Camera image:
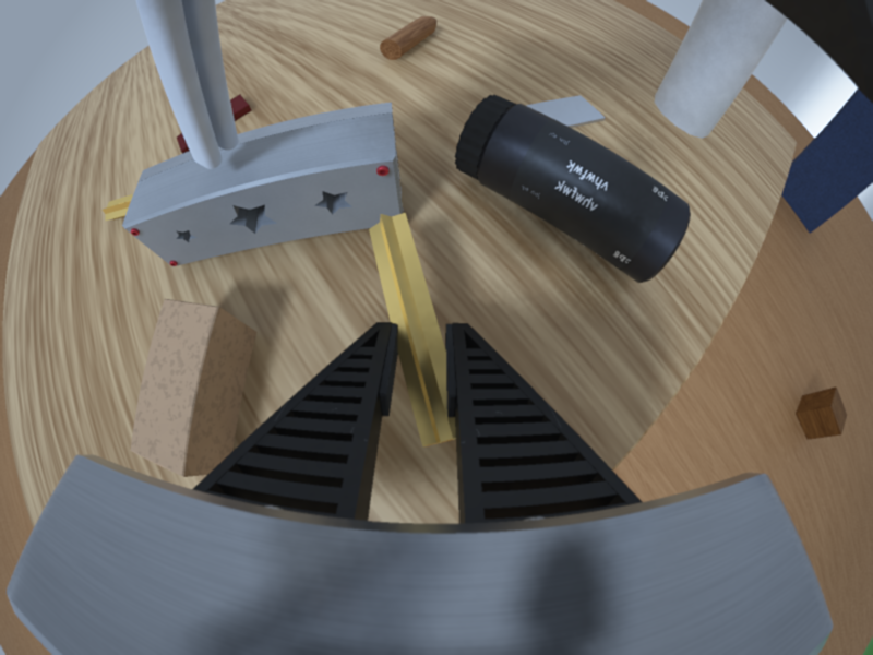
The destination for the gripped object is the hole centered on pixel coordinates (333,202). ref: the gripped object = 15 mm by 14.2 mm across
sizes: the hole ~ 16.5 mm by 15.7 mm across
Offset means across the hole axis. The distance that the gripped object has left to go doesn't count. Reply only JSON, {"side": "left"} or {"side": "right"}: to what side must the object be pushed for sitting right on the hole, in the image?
{"side": "left"}

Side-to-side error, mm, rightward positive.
22 mm

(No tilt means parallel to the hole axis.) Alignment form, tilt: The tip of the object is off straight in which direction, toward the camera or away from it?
The tip is off straight by 2° away from the camera.

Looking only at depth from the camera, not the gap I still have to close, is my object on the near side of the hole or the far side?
It's on the near side.

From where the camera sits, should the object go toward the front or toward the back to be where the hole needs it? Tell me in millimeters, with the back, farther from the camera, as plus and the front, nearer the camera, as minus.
+8 mm

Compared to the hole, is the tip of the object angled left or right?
Left.

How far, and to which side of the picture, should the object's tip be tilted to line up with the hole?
8° to the right

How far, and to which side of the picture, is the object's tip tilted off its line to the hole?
8° to the left
